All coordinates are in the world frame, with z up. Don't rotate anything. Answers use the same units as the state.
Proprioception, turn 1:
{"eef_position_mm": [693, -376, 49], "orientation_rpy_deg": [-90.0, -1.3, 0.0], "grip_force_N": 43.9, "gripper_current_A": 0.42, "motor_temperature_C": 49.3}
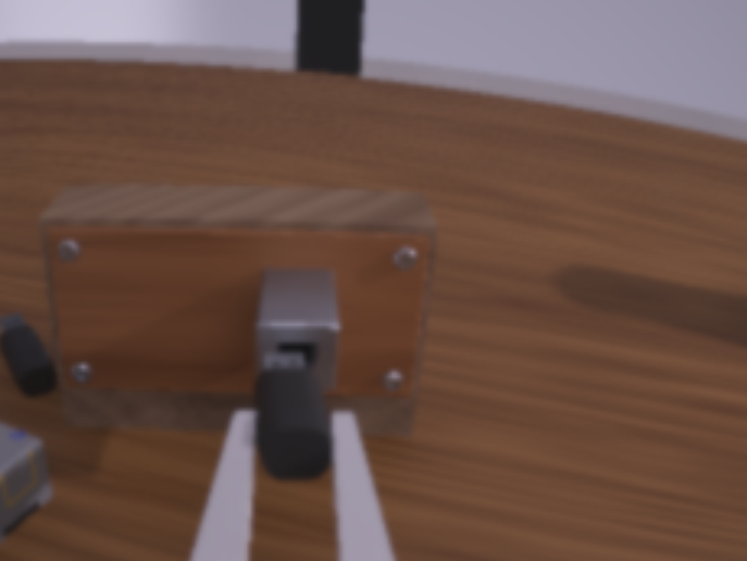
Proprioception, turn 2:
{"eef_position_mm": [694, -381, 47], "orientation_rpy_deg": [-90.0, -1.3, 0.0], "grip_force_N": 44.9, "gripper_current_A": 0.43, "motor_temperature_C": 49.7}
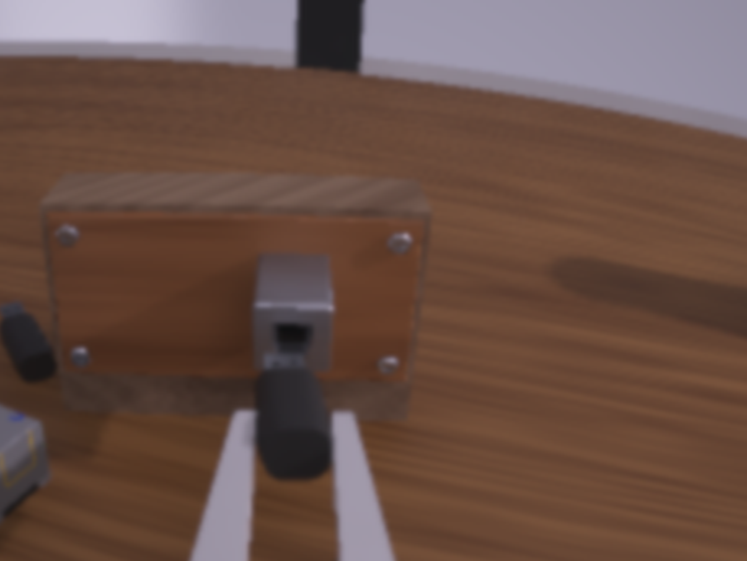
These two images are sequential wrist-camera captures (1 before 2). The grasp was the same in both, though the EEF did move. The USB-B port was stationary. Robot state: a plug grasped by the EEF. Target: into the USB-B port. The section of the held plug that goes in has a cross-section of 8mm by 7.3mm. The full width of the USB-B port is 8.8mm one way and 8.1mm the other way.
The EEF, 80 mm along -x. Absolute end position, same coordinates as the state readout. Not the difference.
[614, -381, 47]
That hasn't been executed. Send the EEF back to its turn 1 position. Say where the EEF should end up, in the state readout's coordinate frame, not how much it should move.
[693, -376, 49]
